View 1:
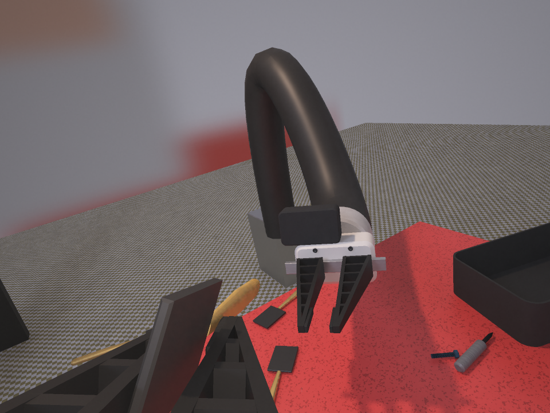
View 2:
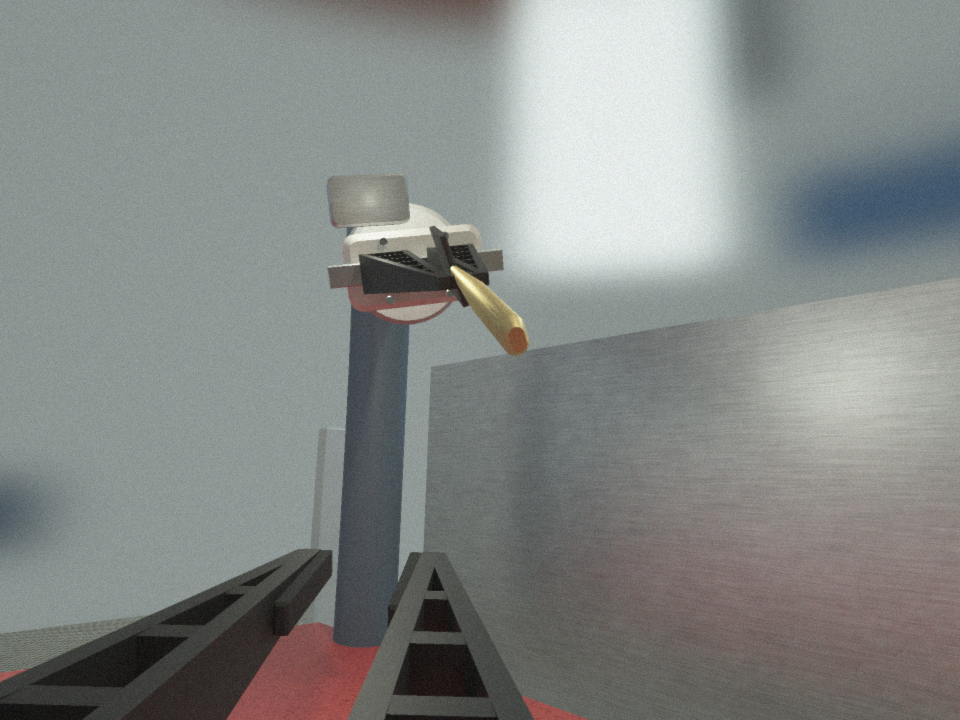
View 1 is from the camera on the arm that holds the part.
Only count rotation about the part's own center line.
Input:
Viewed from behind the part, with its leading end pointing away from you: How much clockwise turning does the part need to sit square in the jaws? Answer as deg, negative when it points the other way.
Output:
-14
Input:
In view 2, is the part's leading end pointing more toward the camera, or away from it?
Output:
Toward
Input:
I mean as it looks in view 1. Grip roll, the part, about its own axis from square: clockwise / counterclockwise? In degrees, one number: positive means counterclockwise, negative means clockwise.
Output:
-14
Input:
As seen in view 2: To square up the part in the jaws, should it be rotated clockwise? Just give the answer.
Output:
Yes
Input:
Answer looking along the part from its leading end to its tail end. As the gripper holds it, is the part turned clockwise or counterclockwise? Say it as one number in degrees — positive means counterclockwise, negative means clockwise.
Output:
14
